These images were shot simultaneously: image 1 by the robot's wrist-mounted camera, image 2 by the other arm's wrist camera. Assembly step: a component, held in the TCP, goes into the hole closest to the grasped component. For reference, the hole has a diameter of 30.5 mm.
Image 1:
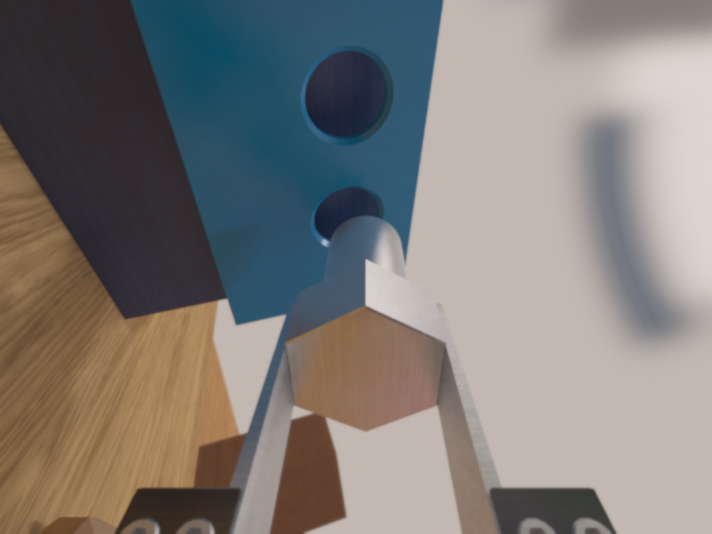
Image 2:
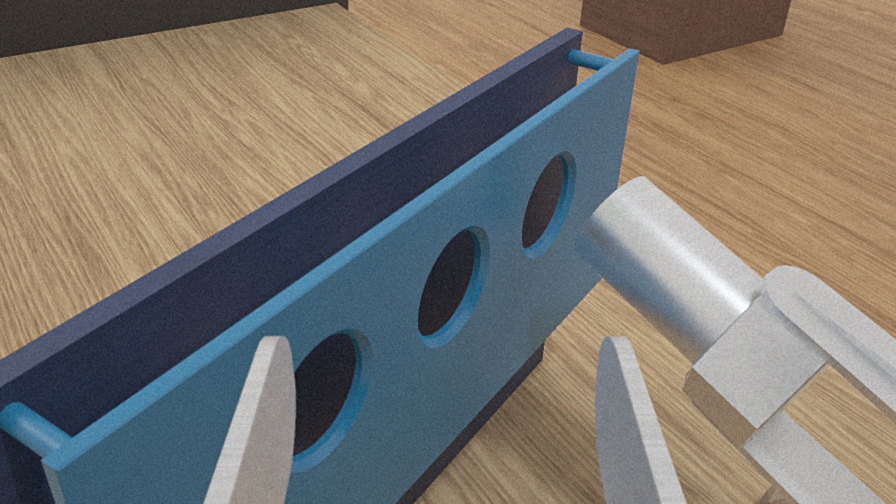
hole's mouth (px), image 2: (550, 205)
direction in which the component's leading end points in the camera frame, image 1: [0.00, -0.51, 0.86]
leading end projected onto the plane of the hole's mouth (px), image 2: (554, 196)
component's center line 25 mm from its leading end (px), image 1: (365, 281)

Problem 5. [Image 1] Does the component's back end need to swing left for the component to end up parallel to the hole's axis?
no

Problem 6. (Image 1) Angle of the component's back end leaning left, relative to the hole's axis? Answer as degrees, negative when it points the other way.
12
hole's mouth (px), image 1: (348, 219)
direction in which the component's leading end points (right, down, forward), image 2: [-0.64, -0.66, 0.39]
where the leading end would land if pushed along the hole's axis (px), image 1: (352, 222)

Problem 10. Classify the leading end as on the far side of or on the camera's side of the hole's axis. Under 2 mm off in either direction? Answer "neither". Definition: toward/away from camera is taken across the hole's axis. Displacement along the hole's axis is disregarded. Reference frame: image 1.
far side

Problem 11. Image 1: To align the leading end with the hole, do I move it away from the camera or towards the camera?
towards
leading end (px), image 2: (611, 216)
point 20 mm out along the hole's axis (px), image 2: (610, 226)
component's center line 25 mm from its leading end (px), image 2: (674, 273)
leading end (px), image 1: (365, 249)

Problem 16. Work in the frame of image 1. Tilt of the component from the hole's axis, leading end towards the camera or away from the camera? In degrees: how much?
19 degrees away

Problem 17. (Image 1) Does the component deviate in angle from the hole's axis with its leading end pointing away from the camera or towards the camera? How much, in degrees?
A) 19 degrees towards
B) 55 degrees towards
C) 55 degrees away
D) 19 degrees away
D
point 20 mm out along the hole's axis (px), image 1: (361, 247)
